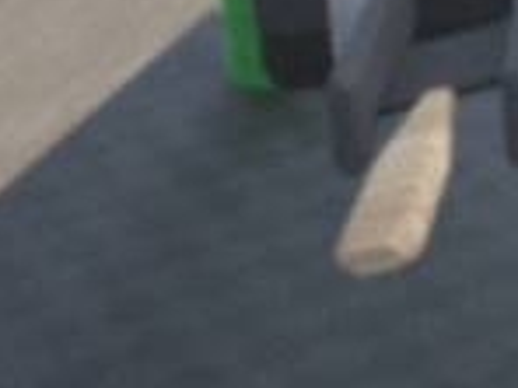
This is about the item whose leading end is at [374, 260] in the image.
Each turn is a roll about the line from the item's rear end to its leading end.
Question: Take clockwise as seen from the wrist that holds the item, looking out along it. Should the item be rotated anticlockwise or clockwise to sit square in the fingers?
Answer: anticlockwise
